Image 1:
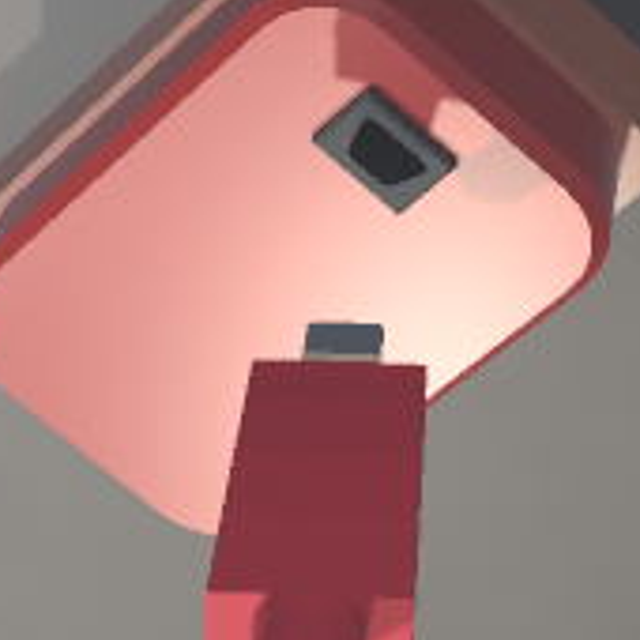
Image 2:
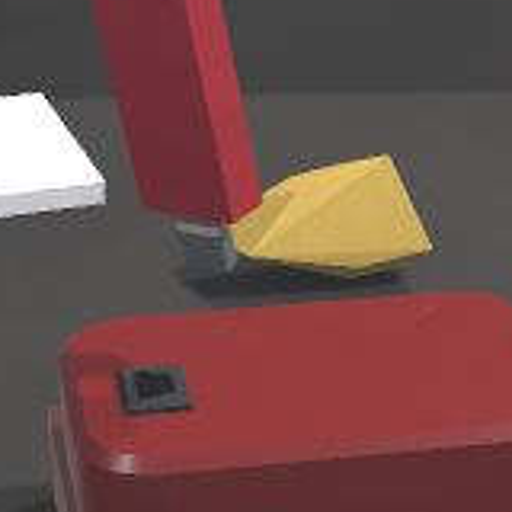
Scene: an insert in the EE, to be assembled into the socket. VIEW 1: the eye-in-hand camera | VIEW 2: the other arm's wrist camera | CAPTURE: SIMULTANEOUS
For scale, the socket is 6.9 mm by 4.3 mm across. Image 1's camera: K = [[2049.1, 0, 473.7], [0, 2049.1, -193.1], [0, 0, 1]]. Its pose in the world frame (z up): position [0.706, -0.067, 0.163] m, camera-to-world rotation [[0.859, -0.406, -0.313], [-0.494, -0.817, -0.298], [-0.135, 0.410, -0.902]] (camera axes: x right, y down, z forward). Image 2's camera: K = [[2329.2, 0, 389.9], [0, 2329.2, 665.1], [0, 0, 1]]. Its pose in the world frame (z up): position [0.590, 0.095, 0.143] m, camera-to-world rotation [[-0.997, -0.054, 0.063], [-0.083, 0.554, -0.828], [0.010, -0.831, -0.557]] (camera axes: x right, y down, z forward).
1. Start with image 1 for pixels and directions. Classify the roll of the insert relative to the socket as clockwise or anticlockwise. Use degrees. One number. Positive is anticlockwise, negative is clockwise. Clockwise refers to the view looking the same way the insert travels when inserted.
+42

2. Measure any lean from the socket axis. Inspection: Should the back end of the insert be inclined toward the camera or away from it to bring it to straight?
The back end should be inclined 9° away from the camera.

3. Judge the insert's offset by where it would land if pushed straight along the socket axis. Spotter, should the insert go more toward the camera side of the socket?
Yes

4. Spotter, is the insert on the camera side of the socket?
No

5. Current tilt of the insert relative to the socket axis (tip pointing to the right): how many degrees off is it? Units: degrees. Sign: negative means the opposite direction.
-5

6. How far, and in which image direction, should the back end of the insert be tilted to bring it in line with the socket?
5° to the left
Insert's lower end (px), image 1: [345, 341]
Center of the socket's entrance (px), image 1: [383, 156]
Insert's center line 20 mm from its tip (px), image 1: [326, 495]
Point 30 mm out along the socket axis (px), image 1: [307, 399]
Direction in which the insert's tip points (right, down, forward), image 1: [0.01, -0.30, 0.95]
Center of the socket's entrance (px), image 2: [154, 384]
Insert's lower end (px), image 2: [215, 264]
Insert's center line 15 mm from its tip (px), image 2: [187, 139]
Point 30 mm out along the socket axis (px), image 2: [141, 128]
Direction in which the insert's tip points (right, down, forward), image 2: [0.16, 0.80, 0.57]
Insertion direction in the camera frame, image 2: [-0.01, 0.83, 0.56]
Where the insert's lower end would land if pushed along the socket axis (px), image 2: [218, 354]
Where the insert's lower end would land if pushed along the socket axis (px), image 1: [371, 255]

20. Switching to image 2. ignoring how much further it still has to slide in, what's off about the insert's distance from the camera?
it's too far

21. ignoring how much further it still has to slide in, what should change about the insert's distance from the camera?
make it closer
